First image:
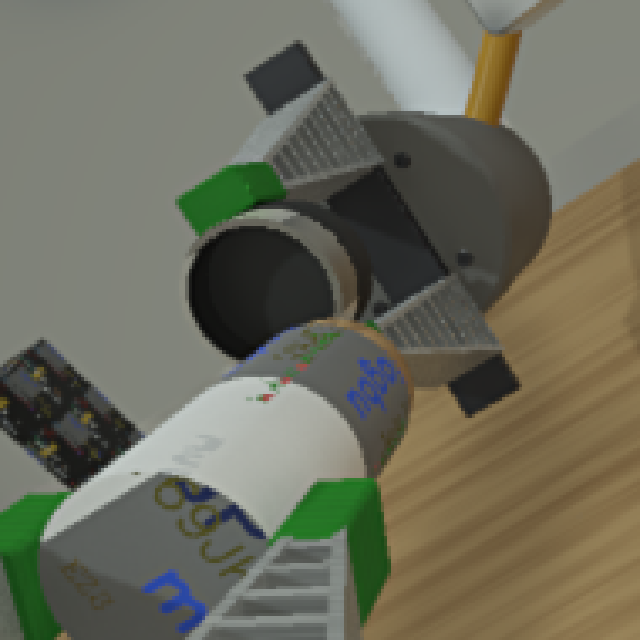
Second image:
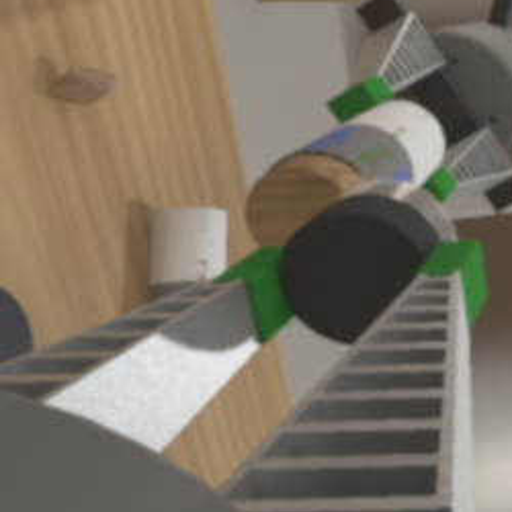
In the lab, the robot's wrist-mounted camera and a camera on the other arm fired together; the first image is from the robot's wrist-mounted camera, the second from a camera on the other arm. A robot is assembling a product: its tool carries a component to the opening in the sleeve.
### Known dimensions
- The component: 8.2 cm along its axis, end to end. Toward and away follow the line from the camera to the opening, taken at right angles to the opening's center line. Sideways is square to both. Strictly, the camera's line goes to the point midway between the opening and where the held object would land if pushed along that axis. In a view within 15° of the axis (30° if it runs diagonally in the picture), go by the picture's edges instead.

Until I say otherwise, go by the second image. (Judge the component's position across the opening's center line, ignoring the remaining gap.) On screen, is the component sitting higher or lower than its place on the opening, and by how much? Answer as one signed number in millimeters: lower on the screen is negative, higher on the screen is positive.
+19 mm

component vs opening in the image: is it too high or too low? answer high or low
high

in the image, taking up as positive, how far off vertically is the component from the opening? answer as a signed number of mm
+19 mm

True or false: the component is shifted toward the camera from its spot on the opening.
False

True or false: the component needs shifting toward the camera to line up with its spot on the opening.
True
